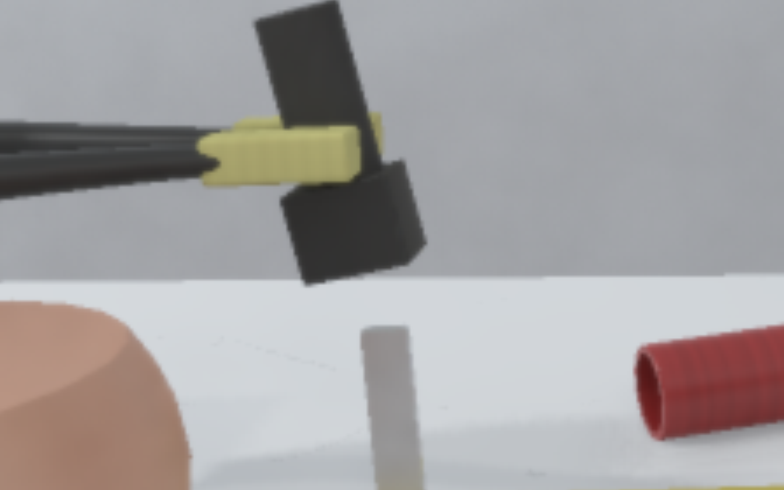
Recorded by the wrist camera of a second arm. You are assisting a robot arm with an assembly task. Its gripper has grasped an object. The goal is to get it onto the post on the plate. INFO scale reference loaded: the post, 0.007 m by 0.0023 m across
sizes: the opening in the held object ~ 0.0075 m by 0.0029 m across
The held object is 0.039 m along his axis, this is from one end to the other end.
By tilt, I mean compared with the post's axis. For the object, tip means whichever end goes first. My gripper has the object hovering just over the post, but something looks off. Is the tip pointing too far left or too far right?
Too far right.
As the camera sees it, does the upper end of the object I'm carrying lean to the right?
No
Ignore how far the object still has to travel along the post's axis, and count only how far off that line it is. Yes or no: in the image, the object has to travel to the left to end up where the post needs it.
No
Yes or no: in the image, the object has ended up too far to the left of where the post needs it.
Yes
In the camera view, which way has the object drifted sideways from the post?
To the left
